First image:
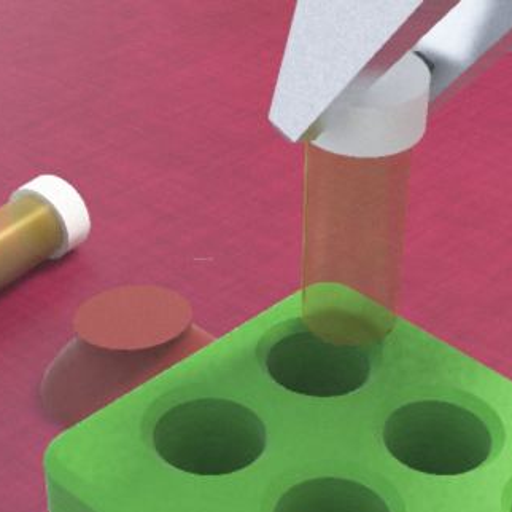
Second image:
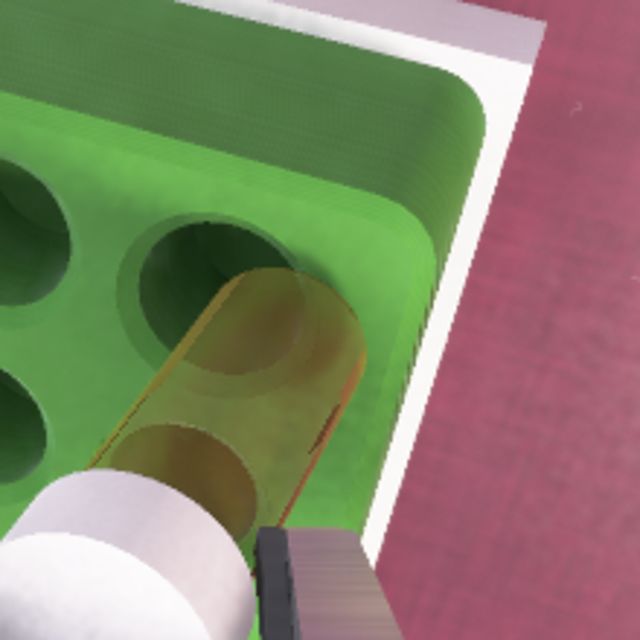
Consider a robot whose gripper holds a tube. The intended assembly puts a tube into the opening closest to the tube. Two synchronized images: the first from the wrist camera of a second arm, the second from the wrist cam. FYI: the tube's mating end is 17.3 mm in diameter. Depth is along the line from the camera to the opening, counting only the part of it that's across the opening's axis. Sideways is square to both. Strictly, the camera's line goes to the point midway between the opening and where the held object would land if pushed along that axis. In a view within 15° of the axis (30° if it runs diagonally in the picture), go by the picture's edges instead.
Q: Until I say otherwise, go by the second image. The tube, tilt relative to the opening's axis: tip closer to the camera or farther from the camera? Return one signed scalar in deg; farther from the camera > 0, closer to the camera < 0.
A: -1.4
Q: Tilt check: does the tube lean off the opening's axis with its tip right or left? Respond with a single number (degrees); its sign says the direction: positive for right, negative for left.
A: 3.2
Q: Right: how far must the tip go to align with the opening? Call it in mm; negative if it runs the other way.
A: -8
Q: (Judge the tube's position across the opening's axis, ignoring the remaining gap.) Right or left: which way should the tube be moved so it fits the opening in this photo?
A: left
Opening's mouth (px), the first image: (319, 354)
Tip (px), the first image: (348, 318)
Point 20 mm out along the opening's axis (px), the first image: (327, 262)
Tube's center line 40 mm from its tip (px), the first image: (360, 127)
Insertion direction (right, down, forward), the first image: [-0.11, 0.76, 0.64]
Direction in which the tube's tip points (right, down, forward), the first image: [-0.08, 0.73, 0.68]
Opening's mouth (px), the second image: (214, 309)
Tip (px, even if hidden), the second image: (287, 338)
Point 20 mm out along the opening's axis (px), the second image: (155, 406)
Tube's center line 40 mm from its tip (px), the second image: (140, 567)
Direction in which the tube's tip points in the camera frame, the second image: [0.41, -0.50, 0.77]
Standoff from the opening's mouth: 3 mm
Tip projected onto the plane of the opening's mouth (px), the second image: (294, 324)
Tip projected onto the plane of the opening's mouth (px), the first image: (347, 331)
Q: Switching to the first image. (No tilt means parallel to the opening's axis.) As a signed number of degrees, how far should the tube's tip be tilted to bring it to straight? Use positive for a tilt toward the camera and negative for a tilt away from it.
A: +3.0°
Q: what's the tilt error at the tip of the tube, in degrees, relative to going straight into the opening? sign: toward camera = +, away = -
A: -3.0°
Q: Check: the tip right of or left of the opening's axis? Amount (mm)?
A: Right, 5 mm
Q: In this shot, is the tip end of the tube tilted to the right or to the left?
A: It's tilted to the right.
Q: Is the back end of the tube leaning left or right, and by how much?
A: Left, 1.7°
